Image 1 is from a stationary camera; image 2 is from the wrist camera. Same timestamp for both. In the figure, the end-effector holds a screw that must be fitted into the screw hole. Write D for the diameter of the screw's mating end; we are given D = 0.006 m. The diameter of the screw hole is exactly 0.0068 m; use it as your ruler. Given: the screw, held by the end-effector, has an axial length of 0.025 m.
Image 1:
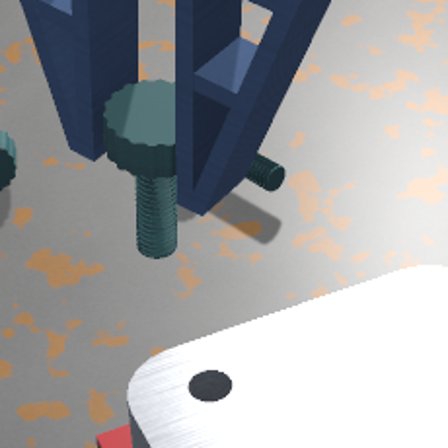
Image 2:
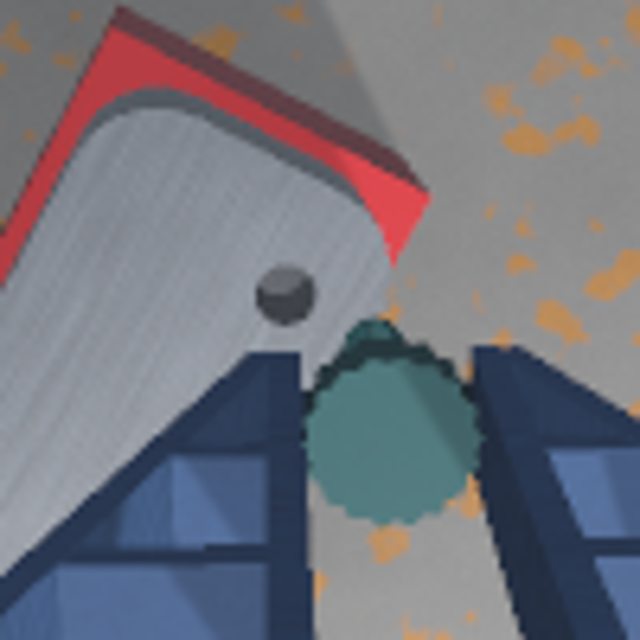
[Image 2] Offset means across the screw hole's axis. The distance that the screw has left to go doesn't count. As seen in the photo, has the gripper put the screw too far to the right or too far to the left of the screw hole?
It has put it too far to the right.
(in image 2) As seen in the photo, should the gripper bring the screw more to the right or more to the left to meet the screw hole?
It should bring it more to the left.
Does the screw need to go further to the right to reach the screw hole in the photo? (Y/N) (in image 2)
N
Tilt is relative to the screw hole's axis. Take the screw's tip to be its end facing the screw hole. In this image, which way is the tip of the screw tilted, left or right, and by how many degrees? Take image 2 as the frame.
Right, 4 degrees
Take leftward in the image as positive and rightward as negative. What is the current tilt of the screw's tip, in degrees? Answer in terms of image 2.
-4°
